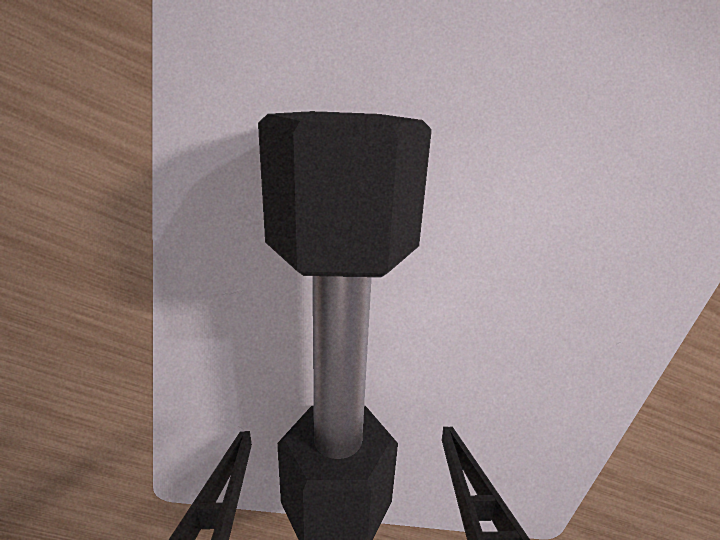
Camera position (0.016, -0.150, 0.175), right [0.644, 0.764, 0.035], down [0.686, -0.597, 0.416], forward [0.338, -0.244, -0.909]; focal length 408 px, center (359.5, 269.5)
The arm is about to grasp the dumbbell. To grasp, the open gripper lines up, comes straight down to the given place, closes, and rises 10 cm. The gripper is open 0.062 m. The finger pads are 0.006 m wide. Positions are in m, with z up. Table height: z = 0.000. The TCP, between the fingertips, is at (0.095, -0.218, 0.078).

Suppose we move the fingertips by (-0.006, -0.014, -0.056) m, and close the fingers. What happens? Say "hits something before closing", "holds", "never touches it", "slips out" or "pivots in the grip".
holds

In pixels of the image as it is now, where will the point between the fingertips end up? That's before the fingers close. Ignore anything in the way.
(314, 347)

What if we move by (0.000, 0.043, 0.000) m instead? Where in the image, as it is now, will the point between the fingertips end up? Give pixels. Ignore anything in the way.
(455, 364)

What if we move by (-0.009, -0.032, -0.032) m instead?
(272, 402)

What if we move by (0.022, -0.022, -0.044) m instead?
(341, 409)

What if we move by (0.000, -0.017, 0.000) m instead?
(309, 460)

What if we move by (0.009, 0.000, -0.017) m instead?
(363, 413)

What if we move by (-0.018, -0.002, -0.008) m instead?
(306, 389)

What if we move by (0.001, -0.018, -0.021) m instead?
(314, 417)
